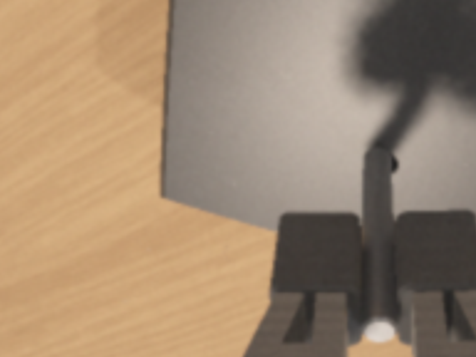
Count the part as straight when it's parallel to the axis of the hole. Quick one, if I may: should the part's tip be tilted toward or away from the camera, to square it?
Toward
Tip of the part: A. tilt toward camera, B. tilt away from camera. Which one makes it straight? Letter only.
A
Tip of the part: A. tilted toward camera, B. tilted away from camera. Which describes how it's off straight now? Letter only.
B
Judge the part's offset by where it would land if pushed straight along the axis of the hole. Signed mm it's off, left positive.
1 mm
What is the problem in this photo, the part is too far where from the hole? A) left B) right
A
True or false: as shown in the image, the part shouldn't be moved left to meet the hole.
True
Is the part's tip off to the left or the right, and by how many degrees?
The left, 9°
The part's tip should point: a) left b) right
b
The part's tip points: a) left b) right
a
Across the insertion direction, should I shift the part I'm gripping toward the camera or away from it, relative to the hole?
I should shift it away from the camera.
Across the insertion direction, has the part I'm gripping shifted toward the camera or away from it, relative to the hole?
It has shifted toward the camera.
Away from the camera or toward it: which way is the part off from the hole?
toward
